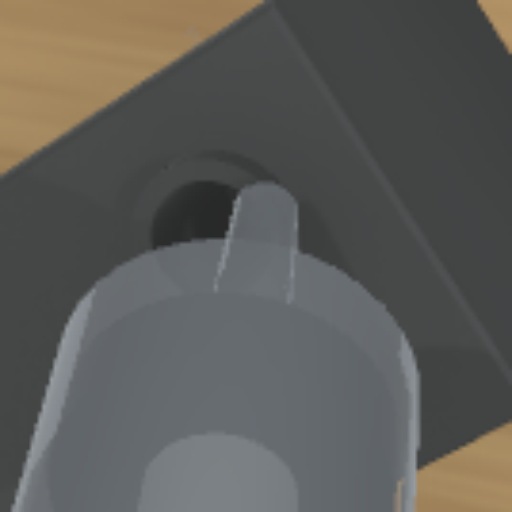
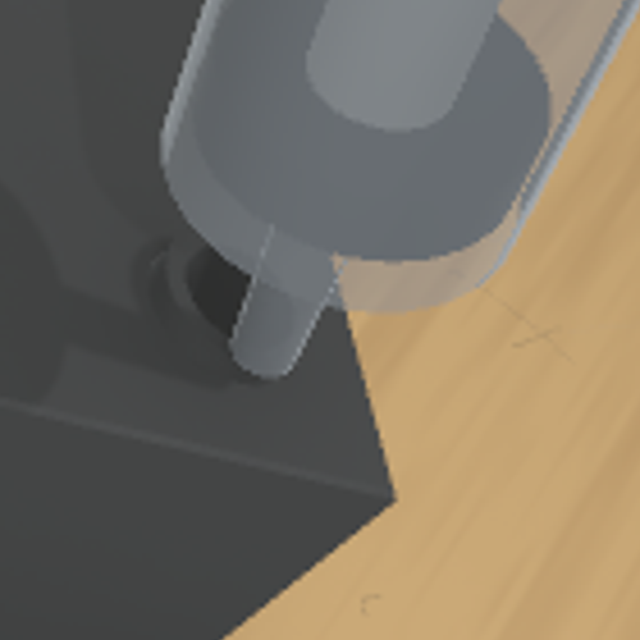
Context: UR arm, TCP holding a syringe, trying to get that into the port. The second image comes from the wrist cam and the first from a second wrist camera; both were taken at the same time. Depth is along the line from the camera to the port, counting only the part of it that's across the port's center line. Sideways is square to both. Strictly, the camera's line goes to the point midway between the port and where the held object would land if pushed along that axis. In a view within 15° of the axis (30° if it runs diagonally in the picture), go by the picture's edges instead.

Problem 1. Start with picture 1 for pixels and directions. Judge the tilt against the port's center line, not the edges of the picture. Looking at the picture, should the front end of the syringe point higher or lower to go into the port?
lower
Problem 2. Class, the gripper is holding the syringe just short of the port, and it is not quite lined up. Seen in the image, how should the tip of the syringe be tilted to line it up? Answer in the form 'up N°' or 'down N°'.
down 17°
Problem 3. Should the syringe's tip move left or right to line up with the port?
left
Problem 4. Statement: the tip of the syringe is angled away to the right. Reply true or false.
false
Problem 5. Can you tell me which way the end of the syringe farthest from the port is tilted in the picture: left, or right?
Right
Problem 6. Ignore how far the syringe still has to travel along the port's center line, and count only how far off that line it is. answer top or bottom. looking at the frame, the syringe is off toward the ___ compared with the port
top
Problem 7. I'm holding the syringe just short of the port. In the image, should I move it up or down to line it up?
down
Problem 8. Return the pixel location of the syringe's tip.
(266, 209)
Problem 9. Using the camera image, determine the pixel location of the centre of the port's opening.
(210, 241)
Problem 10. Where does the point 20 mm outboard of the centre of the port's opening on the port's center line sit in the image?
(114, 337)
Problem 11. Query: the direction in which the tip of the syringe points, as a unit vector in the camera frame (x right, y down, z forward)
[0.07, -0.56, 0.83]
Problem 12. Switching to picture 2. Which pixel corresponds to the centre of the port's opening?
(240, 296)
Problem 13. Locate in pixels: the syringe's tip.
(262, 351)
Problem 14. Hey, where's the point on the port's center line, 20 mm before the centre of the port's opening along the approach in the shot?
(404, 136)
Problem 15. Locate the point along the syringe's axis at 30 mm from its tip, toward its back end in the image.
(379, 77)
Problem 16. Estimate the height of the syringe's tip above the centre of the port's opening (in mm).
0.9 mm
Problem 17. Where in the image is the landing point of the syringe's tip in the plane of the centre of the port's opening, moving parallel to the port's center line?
(255, 358)
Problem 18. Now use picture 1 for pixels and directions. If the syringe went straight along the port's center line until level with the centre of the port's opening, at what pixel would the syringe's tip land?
(270, 205)
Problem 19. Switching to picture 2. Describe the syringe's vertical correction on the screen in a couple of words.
Move it up
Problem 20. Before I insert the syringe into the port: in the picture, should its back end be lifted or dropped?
Dropped
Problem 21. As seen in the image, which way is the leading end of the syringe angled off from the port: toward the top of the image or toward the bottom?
bottom
